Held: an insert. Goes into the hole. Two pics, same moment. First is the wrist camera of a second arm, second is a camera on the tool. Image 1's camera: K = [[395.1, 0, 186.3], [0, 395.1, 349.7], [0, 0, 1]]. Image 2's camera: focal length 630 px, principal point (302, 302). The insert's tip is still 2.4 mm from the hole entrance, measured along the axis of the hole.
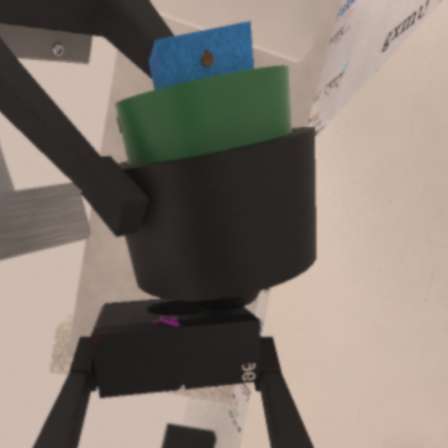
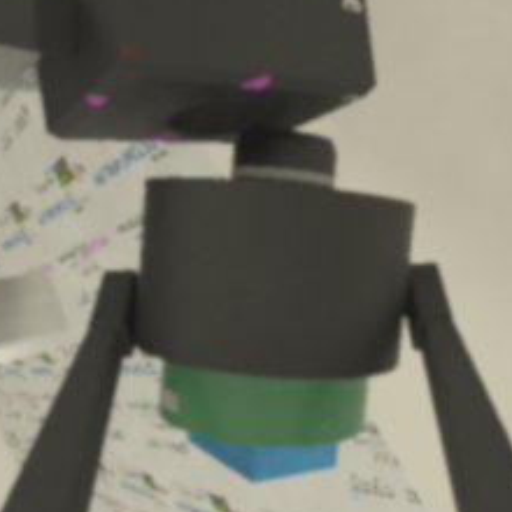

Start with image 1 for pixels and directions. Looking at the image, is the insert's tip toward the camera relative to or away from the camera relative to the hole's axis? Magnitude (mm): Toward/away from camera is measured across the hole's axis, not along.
0.3 mm toward
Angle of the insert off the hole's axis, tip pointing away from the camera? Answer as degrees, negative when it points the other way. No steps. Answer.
11.5
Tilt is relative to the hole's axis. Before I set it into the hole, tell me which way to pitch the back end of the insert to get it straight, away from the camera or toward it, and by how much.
Away from the camera by 11.5°
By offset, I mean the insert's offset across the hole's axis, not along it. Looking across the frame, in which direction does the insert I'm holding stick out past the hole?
To the right.
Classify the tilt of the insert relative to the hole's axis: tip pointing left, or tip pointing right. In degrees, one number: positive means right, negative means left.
6.6
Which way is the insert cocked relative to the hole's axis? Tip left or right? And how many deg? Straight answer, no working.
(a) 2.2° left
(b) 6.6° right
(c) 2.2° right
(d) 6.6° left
b
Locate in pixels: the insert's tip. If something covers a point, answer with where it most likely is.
(228, 297)
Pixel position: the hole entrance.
(181, 306)
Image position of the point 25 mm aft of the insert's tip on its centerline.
(218, 222)
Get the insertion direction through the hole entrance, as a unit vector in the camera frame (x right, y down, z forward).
[0.06, 0.95, 0.32]
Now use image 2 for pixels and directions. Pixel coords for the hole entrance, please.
(228, 119)
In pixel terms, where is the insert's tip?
(286, 137)
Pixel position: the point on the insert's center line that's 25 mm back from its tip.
(276, 254)
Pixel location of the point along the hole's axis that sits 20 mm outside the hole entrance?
(242, 221)
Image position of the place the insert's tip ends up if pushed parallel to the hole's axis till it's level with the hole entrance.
(285, 126)
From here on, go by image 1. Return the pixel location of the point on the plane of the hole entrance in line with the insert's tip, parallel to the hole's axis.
(228, 304)
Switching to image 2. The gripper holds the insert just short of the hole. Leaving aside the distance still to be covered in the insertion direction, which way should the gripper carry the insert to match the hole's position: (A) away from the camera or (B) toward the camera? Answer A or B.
B
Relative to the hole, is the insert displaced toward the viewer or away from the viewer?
Away from the viewer
